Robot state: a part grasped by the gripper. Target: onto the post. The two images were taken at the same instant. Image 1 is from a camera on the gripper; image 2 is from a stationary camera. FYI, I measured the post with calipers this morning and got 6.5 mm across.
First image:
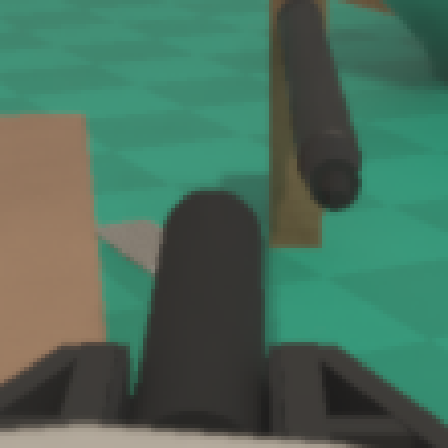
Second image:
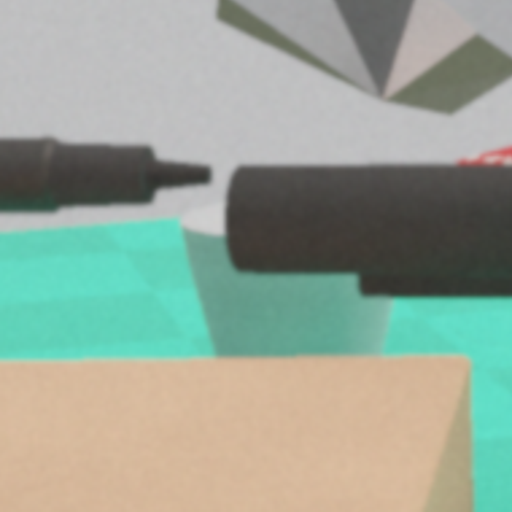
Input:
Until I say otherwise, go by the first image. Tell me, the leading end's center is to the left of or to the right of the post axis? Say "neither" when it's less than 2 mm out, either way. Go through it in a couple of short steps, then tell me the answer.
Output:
Leading end at (211, 236), post at (338, 200)
Gap along the axis ≈ 6.5 mm
Pushed straight on, it lands at (213, 218)
Its miss has a component of 126.1 px to the left
Scale that way ≈ 9.58 px/mm
Offset = 126.1 / 9.58 = 13.2 mm
Answer: Left
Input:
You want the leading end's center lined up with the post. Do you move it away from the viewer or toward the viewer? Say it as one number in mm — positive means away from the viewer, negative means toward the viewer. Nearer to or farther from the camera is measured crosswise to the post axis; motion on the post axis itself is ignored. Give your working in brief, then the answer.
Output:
The first image: leading end at (211, 236), post at (338, 200)
The second image: leading end at (238, 219), post at (210, 174)
Let g be the gap along the axis, d the offset away from the first image's camera, and s the offset to the right in the first image
s ≈ -13.2 mm
In the first image it looks 0.7 mm out along the axis: 0.28 g + 0.95 d + 0.15 s = 0.7
In the second image it looks 2.6 mm out along the axis: 0.96 g + 0.07 d + 0.28 s = 2.6
Solving: g = 6.5 mm, d = 0.9 mm
Answer: -0.9
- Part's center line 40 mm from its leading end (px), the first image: (201, 393)
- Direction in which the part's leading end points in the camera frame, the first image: [0.00, -0.40, 0.91]
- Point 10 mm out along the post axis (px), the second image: (309, 174)
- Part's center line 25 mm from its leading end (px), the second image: (505, 219)
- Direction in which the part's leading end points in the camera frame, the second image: [-0.96, -0.04, 0.28]
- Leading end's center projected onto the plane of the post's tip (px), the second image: (171, 219)
